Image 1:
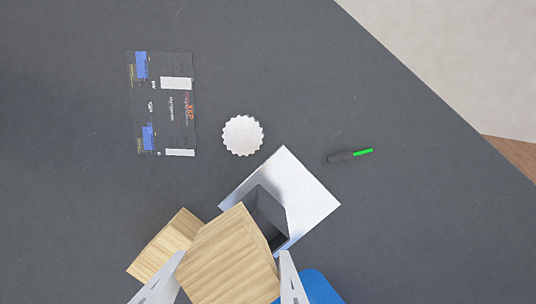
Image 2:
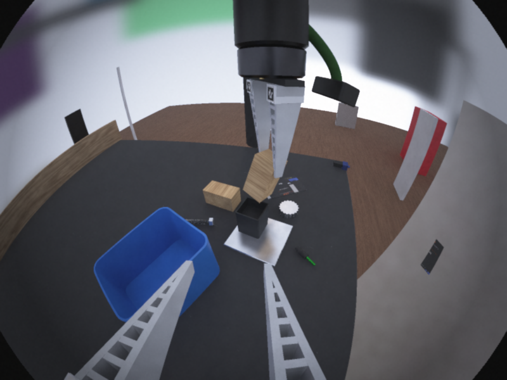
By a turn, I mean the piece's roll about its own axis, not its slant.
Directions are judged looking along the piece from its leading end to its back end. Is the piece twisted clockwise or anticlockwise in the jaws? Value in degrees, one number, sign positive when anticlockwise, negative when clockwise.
-33
